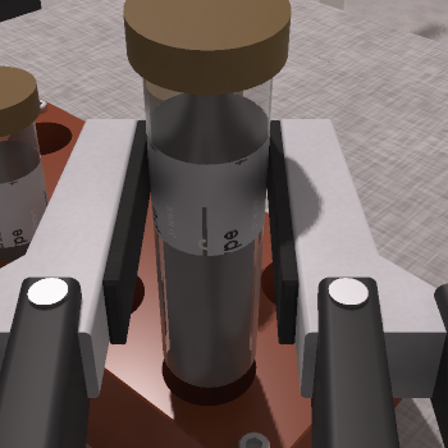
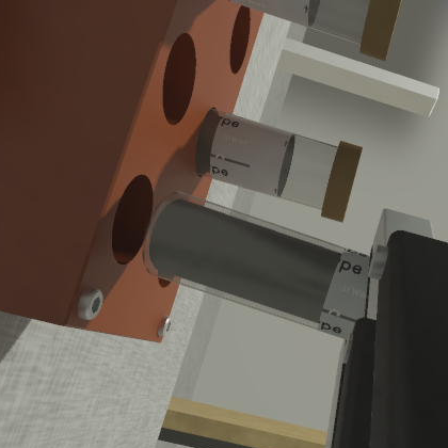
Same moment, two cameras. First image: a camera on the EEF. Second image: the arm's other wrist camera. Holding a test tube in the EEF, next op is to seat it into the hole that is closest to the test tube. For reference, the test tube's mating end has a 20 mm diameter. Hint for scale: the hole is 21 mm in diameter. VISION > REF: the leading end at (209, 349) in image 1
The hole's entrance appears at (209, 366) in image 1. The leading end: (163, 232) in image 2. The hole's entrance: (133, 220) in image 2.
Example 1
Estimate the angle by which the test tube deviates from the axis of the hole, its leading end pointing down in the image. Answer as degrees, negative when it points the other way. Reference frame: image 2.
-4

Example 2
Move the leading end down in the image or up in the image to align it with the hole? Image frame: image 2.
Up

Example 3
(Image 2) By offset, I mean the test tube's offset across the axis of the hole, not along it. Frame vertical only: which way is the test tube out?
Toward the bottom

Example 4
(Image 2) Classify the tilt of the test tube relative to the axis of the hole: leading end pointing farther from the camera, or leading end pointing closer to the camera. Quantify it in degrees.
5 degrees farther

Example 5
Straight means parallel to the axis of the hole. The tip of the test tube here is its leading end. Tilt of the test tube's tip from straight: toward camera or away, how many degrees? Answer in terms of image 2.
Away, 5°
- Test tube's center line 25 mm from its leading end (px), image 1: (209, 271)
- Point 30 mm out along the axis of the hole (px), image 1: (207, 265)
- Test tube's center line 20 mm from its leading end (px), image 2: (248, 260)
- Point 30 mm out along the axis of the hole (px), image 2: (264, 255)
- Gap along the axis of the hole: 7 mm
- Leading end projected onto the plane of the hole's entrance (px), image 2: (131, 223)
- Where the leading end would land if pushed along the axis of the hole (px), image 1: (210, 371)
